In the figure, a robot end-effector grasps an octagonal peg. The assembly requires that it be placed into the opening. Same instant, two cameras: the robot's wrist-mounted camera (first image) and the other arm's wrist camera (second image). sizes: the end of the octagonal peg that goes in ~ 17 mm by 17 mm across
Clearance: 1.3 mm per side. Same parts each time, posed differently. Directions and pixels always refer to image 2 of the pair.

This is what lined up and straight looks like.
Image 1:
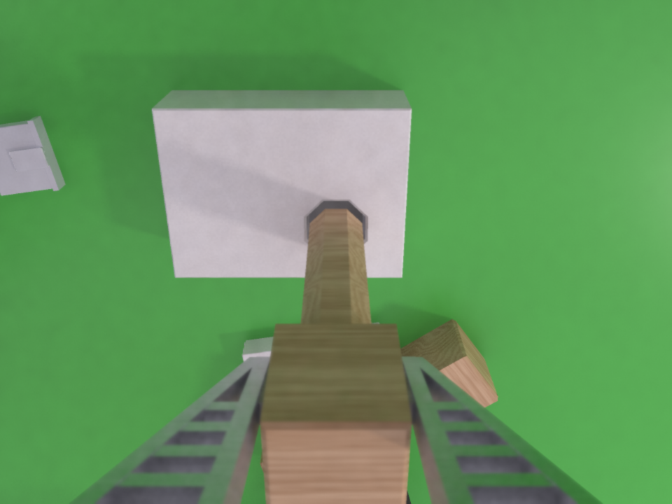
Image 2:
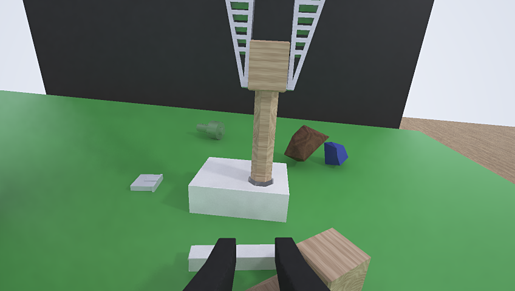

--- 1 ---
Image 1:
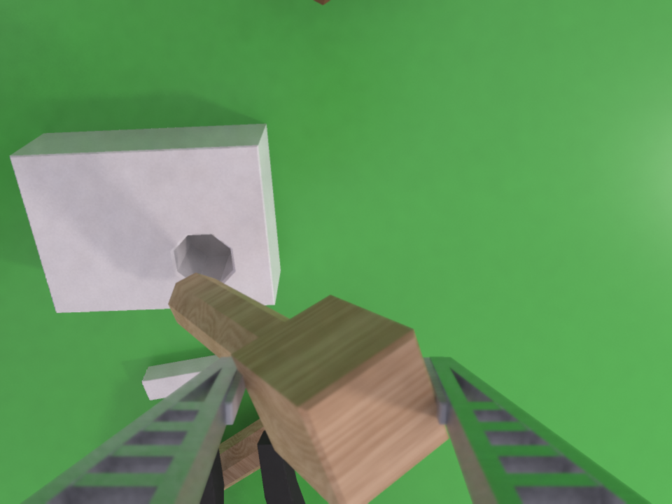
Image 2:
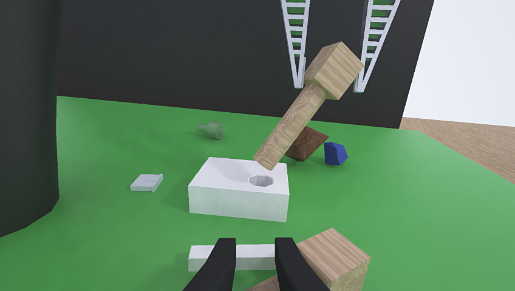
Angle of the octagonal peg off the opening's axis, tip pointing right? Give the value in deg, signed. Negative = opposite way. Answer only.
-32

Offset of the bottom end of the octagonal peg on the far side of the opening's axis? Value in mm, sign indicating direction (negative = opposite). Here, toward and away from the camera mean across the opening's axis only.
-5.2

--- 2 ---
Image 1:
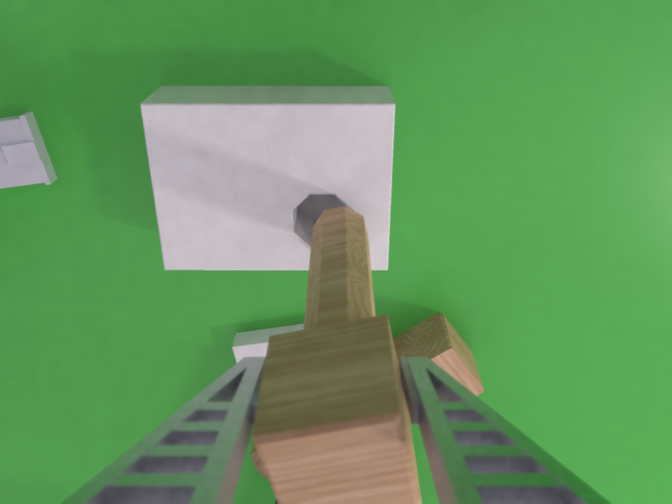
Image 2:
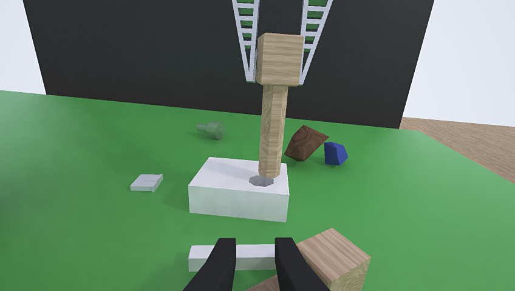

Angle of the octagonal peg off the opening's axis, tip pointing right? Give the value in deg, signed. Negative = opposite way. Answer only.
0

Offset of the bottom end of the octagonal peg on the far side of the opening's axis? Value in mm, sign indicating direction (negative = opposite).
0.0

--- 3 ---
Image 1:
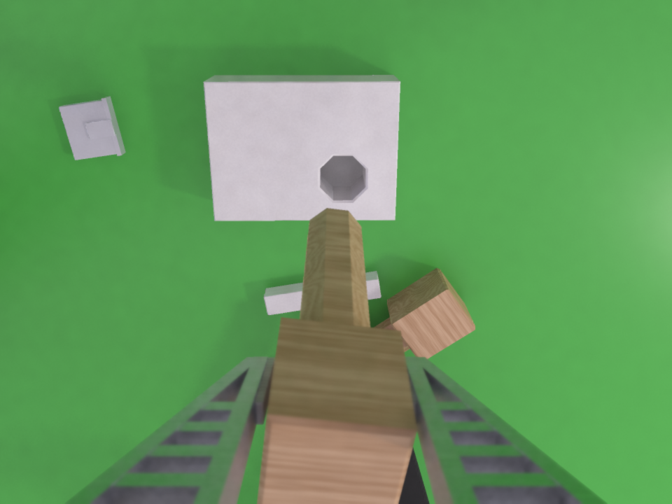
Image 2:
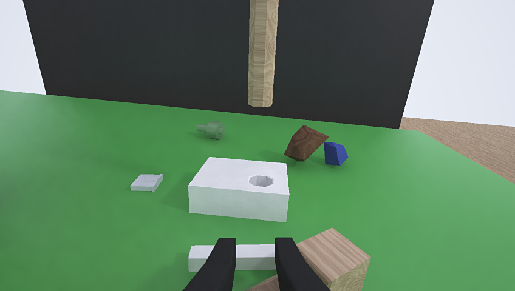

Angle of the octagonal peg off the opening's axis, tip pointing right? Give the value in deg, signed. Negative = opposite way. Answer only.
1

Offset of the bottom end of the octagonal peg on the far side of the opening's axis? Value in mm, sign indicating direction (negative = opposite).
-1.1
